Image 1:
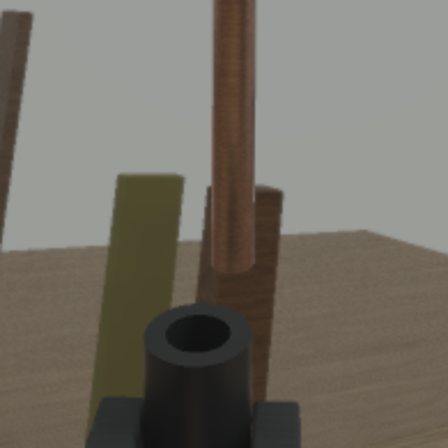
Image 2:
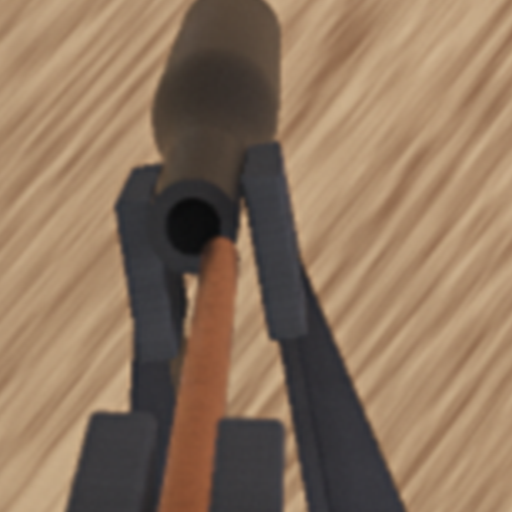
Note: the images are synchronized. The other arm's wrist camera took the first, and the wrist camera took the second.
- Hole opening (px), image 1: [198, 333]
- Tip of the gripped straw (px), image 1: [232, 262]
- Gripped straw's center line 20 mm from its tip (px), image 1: [233, 120]
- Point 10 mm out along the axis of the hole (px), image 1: [198, 264]
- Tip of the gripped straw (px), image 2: [220, 258]
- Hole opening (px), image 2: [193, 226]
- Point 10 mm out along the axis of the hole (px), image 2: [188, 249]
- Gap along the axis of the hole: 11.3 mm
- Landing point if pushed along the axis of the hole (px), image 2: [224, 232]
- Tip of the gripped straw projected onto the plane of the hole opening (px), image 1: [231, 340]

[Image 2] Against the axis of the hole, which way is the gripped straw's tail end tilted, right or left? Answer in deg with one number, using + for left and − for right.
0

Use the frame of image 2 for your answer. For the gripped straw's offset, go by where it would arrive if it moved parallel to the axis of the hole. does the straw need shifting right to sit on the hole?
no

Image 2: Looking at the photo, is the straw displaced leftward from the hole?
No

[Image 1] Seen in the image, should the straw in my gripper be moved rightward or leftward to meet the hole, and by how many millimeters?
Leftward, 4.7 mm

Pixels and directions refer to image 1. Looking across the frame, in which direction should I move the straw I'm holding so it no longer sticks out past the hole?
To the left.
